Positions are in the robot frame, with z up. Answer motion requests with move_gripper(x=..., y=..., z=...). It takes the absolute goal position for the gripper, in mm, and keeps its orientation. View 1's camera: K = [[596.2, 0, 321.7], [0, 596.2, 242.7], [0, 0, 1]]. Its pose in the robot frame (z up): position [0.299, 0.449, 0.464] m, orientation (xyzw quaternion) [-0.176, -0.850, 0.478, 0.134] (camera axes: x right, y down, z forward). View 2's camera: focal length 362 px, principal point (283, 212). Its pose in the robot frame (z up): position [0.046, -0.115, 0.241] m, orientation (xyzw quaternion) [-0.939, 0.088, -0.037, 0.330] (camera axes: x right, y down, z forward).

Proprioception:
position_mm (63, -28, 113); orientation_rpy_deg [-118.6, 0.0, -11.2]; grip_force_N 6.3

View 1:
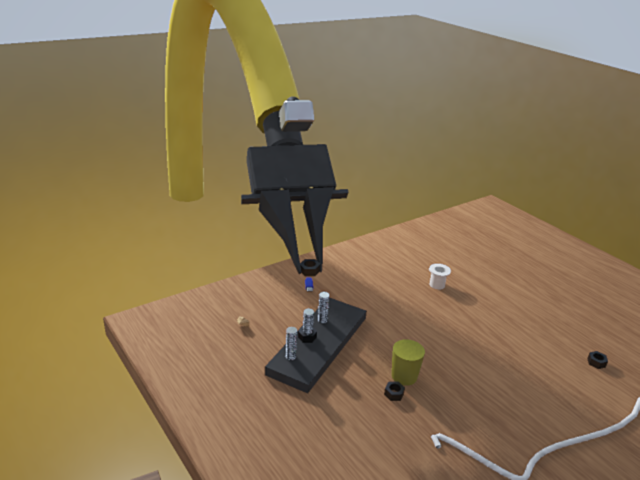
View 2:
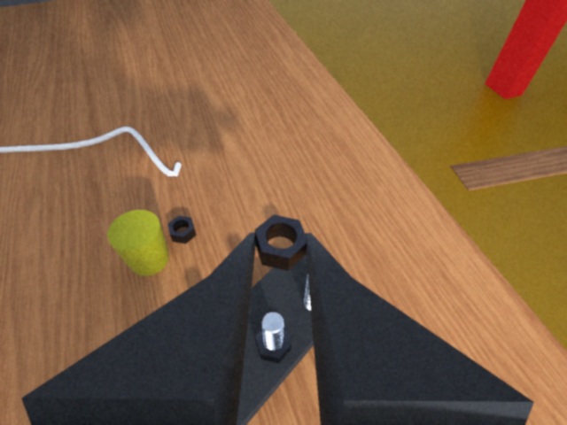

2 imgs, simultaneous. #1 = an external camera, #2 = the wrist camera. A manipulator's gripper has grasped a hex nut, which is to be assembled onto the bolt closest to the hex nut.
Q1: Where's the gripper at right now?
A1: (63, -28, 113)
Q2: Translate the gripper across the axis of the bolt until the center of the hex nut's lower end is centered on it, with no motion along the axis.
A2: move_gripper(x=58, y=-35, z=113)
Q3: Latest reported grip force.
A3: 6.3 N
